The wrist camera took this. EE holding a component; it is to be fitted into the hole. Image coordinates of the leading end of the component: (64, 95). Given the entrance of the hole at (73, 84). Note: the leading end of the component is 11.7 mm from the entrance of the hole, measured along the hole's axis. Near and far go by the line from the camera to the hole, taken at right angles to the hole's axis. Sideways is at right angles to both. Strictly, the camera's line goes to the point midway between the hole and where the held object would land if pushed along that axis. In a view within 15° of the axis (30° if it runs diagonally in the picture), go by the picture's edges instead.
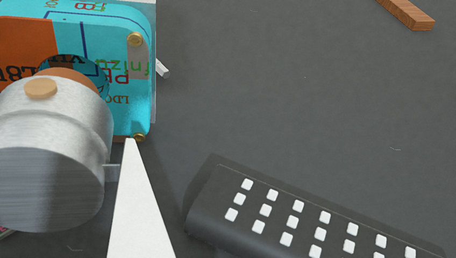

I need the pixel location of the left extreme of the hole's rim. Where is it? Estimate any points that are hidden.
(37, 72)

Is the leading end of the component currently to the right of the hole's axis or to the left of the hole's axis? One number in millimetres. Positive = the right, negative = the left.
-2.0

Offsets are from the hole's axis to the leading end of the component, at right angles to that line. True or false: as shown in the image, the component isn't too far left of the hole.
False

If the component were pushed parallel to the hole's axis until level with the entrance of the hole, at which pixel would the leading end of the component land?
(70, 79)

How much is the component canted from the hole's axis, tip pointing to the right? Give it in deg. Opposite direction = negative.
-2

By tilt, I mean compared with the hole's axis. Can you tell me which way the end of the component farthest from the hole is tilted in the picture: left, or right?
Right

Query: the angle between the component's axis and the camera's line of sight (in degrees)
38

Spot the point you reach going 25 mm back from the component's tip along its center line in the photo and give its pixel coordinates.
(52, 134)

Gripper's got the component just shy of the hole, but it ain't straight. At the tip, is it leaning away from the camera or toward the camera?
Away

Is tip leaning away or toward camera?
away

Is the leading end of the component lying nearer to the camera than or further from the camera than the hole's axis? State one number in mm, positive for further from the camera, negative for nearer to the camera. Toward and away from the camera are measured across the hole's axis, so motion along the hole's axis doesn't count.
-2.2

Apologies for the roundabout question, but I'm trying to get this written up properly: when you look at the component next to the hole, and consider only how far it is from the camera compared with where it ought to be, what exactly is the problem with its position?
It's too close to the camera
